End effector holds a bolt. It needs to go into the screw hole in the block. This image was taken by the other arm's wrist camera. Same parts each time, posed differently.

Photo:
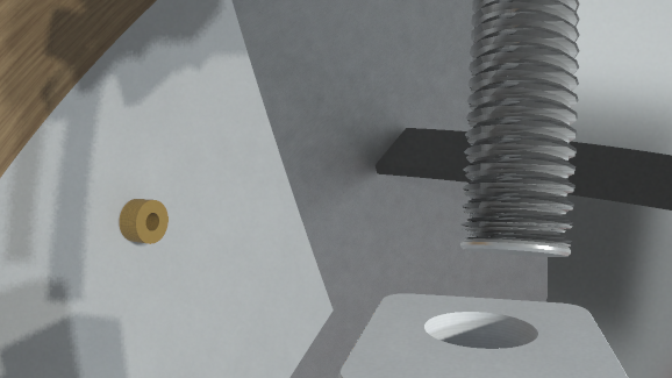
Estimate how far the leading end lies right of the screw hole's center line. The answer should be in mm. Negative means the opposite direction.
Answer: 5.0

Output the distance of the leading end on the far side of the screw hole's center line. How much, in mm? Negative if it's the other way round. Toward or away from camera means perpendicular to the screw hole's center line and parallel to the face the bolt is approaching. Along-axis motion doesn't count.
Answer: -1.2

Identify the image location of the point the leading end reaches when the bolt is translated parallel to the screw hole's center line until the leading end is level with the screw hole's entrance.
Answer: [508, 332]

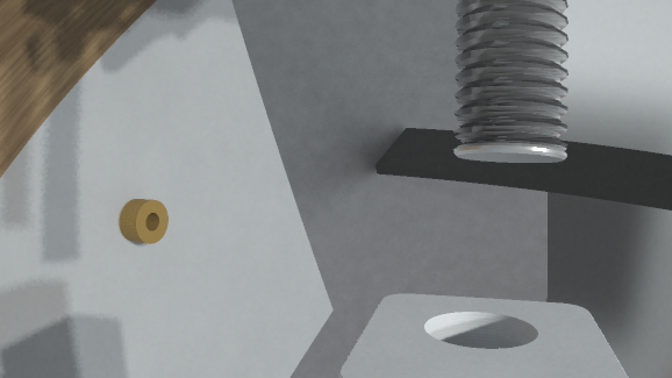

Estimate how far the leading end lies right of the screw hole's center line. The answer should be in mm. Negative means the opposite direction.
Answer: 3.2

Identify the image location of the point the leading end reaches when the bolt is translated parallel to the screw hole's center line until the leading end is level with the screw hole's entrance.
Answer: [498, 329]

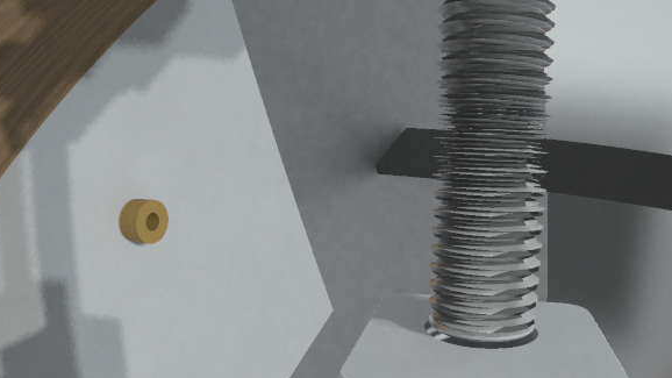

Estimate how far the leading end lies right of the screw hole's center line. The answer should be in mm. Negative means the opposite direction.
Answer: 0.0

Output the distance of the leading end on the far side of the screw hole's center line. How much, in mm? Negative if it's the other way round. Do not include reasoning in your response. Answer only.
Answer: -0.2

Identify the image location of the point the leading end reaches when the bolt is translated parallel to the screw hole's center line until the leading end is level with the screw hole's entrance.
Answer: [481, 328]

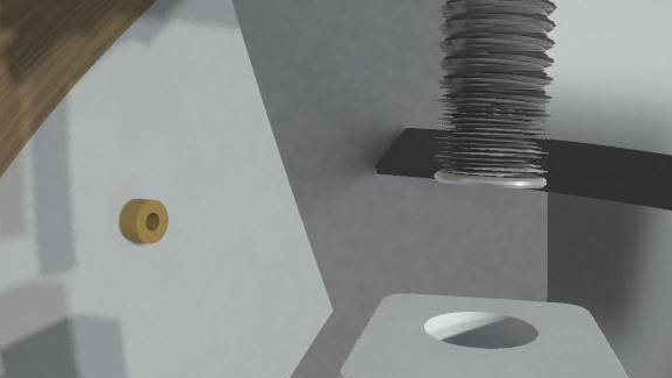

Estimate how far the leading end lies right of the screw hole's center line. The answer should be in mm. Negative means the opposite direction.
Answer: 0.0

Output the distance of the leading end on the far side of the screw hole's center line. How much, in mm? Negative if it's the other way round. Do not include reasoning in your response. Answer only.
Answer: 0.0

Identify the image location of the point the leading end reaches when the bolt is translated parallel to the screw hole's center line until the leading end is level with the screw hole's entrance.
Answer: [481, 328]

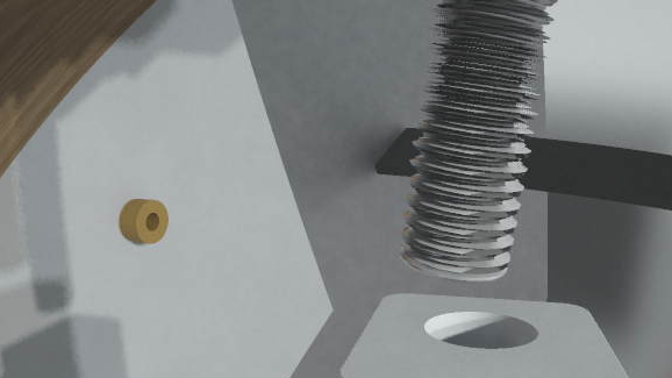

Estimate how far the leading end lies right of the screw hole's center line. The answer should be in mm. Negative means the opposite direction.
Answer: -5.7

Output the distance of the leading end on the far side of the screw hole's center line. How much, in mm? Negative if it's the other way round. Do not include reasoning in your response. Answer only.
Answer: 0.2

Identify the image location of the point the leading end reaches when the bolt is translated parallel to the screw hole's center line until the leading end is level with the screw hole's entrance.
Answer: [449, 326]
